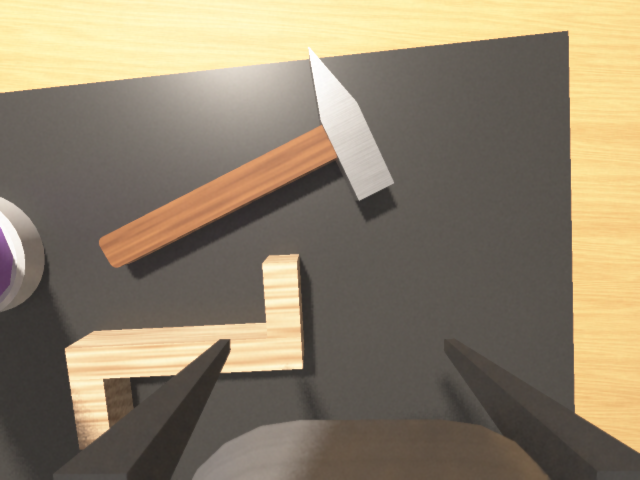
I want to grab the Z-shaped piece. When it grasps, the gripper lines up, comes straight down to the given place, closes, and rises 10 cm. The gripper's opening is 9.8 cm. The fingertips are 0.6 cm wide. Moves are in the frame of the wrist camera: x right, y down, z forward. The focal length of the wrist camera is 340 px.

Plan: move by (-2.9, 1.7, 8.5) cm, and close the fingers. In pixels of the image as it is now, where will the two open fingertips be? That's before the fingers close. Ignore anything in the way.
(221, 332) and (359, 332)

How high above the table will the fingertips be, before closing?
1.9 cm

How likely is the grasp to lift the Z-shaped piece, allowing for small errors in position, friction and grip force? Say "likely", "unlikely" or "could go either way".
could go either way
